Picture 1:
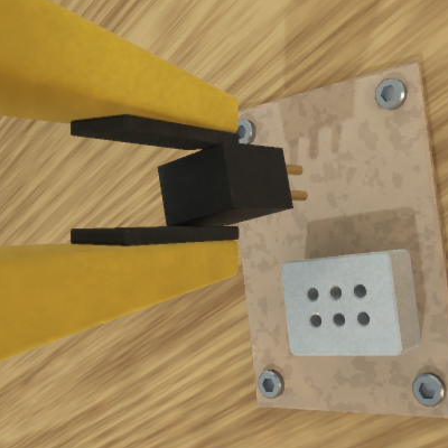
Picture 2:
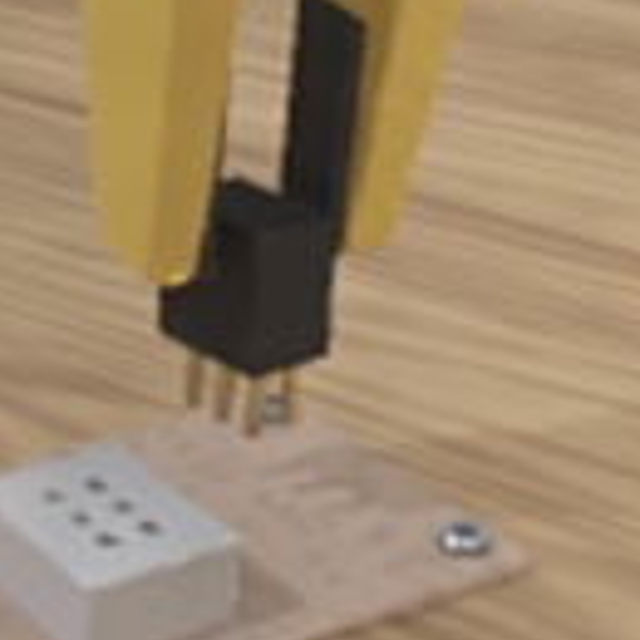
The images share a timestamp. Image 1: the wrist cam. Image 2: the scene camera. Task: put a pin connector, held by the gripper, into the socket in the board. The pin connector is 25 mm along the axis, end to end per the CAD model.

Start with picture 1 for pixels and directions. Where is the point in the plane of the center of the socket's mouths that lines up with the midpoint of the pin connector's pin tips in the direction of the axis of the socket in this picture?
(283, 189)
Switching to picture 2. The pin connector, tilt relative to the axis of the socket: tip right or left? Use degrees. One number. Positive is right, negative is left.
1.4
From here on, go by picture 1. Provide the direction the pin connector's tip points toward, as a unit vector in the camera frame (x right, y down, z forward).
[0.64, -0.01, 0.77]
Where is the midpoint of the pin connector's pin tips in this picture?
(280, 189)
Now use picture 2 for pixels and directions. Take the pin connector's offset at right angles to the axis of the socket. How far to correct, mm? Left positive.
14.1 mm
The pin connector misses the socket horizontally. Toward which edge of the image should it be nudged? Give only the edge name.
left
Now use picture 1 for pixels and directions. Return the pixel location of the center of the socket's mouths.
(336, 306)
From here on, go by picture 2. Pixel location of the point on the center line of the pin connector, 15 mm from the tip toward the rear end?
(244, 288)
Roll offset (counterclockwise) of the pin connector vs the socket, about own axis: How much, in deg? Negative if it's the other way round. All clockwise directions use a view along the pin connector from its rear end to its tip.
4.4
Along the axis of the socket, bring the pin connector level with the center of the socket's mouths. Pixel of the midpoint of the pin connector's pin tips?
(239, 424)
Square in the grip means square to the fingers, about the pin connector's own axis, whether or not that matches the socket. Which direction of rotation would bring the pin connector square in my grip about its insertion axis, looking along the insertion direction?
Clockwise
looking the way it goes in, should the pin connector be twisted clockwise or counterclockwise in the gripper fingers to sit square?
clockwise
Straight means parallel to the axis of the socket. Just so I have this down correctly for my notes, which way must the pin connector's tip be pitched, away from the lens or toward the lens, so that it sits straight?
Away
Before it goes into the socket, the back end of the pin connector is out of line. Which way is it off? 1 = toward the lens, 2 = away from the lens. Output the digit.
2
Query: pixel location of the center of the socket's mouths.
(103, 510)
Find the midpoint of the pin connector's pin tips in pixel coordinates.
(240, 413)
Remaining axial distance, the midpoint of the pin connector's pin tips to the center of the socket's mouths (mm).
1.3 mm
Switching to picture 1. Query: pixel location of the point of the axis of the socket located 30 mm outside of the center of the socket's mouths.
(240, 330)
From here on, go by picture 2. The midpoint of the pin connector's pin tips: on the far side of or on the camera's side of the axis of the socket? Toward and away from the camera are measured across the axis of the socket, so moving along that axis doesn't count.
far side
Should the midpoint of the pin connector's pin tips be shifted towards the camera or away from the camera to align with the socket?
towards
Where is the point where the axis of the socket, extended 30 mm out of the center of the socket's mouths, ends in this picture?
(113, 244)
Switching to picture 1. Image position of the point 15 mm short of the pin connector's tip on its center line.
(231, 187)
